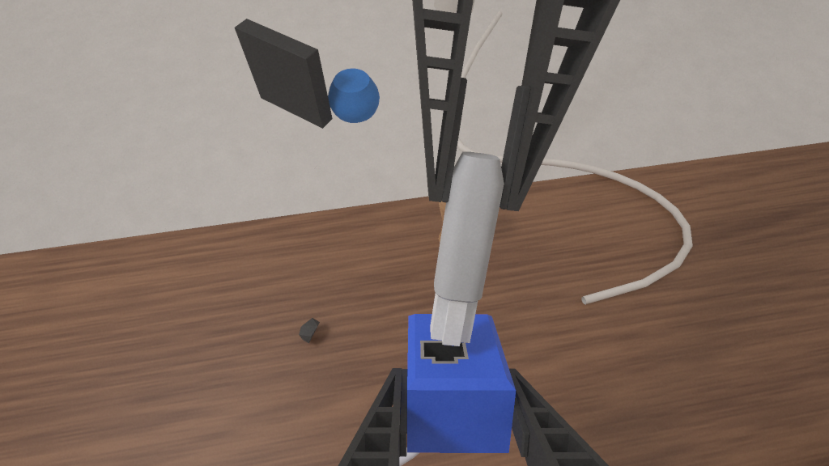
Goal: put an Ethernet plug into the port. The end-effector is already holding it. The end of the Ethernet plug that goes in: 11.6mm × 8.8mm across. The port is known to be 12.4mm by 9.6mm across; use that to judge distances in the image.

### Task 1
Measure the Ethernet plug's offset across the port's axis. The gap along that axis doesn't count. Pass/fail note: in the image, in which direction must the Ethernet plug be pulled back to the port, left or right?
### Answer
Left
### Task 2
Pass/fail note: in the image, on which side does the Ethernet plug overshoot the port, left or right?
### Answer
Right
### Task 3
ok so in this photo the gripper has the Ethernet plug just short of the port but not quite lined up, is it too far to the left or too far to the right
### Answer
too far to the right
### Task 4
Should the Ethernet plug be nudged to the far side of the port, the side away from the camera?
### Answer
Yes
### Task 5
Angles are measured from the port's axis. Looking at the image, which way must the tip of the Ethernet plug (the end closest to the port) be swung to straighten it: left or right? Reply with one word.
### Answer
right
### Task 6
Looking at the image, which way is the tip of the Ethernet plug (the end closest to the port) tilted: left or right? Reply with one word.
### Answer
left
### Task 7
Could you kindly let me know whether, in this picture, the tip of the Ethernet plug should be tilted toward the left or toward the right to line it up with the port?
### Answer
The tip should be tilted toward the right.
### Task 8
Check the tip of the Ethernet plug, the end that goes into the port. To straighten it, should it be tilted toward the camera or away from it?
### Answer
Away from it
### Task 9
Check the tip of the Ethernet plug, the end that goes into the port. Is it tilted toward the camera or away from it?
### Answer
Toward the camera
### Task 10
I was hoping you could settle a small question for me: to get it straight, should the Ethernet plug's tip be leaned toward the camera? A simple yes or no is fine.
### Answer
No
